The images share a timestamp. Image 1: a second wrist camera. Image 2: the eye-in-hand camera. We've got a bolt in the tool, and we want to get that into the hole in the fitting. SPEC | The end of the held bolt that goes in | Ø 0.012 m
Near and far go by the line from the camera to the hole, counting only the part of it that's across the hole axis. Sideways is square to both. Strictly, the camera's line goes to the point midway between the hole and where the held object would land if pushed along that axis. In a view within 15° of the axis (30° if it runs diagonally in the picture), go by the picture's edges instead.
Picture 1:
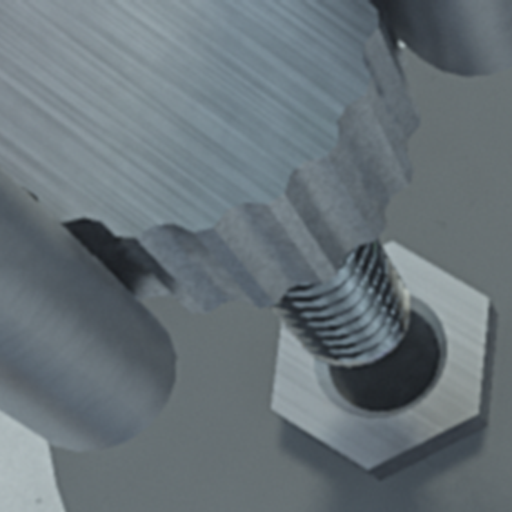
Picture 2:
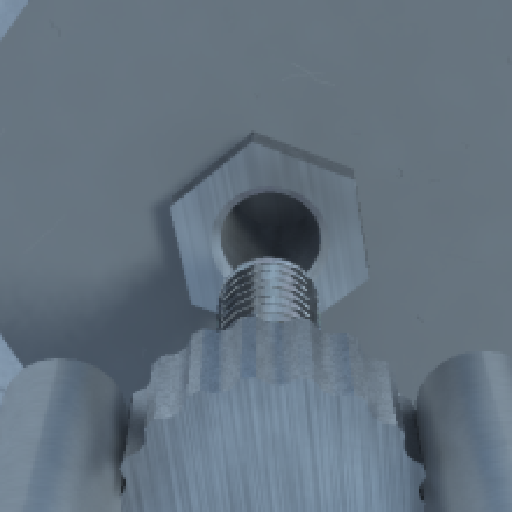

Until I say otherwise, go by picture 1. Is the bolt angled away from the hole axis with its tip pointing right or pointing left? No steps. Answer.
Left

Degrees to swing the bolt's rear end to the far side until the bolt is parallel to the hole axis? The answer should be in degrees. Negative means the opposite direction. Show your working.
Tip at (352, 313)
30 mm back along its center line: (226, 130)
If it were straight, that would be at (199, 130)
The difference has a component of 15.3 px to the near side
At about 11.75 px/mm, that's 15.3 / 11.75 = 1.3 mm
Its rear end leans asin(1.3 / 30) = 2° that way, so its tip points to the far side
So: 2

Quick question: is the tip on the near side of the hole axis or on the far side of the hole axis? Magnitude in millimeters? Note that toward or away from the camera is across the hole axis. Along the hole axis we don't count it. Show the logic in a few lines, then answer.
Picture 1: tip at (352, 313), hole at (380, 353)
Picture 2: tip at (268, 301), hole at (270, 243)
Let g be the gap along the axis, d the offset away from picture 1's camera, and s the offset to the right in picture 1
s ≈ 0.4 mm
In picture 1 it looks 4.5 mm out along the axis: 0.52 g + 0.86 d = 4.5
In picture 2 it looks 6.6 mm out along the axis: 0.39 g - 0.92 d + 0.05 s = 6.6
Solving: g = 12.0 mm, d = -2.0 mm
So: Near side, 2.0 mm

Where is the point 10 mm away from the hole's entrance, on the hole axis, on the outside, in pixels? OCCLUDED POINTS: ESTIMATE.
(344, 311)

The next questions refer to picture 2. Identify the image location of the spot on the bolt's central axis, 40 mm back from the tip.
(271, 508)

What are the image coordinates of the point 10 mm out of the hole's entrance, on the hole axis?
(267, 277)

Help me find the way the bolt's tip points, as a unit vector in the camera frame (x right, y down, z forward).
[-0.01, -0.56, 0.83]

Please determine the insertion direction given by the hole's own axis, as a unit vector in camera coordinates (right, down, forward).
[0.03, -0.52, 0.85]

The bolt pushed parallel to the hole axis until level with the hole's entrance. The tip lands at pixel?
(271, 259)

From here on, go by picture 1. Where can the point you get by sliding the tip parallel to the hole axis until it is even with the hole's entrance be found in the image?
(394, 364)

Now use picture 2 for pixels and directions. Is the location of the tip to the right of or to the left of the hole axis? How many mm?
Right, 0.3 mm

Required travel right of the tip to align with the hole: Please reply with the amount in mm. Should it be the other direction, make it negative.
-0.3
